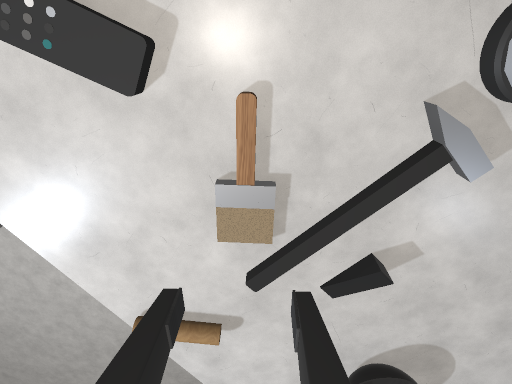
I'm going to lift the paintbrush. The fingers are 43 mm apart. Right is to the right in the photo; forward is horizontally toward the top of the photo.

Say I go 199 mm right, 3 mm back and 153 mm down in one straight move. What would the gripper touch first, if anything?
Nothing
